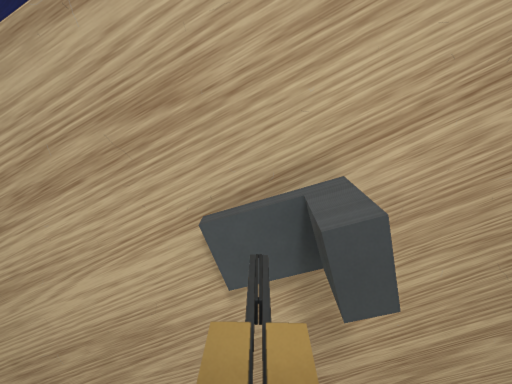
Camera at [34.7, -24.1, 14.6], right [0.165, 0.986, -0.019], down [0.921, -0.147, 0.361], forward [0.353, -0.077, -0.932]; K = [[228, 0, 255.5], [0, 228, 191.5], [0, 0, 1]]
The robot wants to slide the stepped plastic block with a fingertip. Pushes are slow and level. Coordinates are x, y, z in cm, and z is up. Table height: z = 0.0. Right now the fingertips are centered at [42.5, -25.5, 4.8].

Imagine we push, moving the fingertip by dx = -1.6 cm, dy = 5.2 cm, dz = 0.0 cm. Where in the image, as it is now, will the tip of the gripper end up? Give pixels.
[360, 225]

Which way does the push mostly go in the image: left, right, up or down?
right

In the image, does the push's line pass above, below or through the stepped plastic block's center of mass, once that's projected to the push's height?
Above it

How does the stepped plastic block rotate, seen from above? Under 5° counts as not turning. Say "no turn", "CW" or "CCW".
CW
